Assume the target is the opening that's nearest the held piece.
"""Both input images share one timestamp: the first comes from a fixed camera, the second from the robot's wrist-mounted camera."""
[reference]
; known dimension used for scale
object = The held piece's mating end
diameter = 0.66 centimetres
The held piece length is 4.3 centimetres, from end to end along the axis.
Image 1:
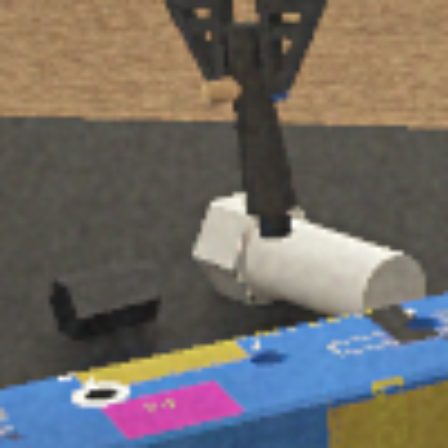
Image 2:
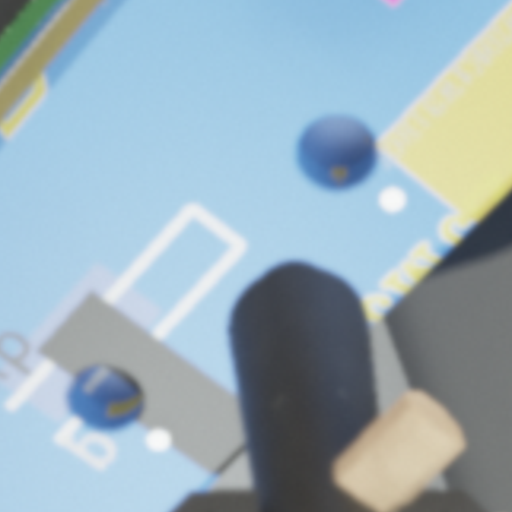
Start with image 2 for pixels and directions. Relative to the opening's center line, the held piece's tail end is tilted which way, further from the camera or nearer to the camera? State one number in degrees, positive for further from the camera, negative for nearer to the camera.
-1.5
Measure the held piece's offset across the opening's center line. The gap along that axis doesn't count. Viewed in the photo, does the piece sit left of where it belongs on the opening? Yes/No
Yes
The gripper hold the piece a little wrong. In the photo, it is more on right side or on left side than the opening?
Left side
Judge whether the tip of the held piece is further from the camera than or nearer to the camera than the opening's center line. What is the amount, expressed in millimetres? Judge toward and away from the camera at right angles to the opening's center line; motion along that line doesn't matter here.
further, 1.1 mm
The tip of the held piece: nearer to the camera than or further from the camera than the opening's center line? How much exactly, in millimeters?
further, 1.1 mm
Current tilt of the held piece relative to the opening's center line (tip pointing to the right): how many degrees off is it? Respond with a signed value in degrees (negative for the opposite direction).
-4.6
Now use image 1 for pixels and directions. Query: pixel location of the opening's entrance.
(269, 357)
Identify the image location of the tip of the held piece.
(276, 235)
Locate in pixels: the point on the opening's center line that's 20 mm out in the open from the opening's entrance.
(261, 265)
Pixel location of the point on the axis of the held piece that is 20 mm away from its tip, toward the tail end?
(260, 139)
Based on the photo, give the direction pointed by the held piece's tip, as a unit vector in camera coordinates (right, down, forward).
[0.11, 0.94, 0.33]
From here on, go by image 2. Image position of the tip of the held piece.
(293, 295)
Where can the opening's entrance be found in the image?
(337, 153)
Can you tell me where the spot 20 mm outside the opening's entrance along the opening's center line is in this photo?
(338, 246)
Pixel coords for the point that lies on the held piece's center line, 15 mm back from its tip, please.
(307, 391)
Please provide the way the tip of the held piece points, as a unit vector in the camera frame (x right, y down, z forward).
[-0.08, -0.38, 0.92]
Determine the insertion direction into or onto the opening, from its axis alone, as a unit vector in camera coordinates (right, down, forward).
[0.00, -0.41, 0.91]
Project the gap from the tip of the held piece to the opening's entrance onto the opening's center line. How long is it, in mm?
26.6 mm
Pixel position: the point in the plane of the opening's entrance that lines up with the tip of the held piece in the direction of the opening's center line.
(299, 164)
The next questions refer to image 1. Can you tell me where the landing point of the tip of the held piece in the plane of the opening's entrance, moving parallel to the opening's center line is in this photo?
(286, 357)
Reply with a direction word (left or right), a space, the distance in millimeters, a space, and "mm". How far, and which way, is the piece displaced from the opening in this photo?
right 3.6 mm
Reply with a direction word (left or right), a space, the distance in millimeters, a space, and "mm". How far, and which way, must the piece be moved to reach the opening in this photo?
left 3.6 mm
